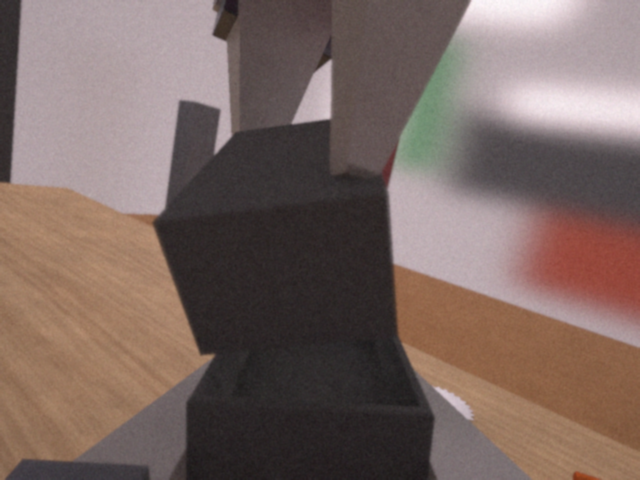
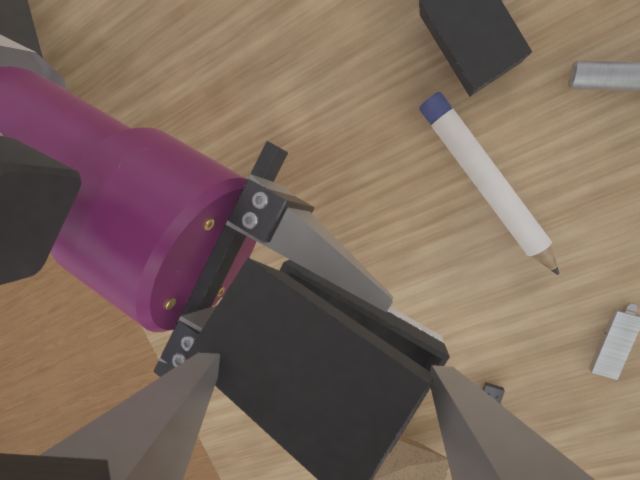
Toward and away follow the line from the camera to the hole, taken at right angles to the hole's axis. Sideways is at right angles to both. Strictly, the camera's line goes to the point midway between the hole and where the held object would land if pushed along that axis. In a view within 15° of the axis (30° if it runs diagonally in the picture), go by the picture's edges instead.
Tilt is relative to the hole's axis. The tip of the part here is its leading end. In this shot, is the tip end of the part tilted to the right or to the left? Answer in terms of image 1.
It's tilted to the right.

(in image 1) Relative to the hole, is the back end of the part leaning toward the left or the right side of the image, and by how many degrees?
Toward the left side, 11 degrees

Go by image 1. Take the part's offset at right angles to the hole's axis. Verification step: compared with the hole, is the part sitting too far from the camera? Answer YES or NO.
NO

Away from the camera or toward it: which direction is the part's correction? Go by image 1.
Away from the camera.

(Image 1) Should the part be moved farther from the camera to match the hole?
Yes

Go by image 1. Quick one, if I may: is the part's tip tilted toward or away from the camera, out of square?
Away

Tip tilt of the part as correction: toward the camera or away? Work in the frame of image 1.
As correction, the tip should be tilted 17° toward the camera.

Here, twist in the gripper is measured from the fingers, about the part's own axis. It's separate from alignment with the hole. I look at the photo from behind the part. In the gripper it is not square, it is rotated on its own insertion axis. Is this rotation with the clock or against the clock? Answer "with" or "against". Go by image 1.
with

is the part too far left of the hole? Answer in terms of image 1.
yes
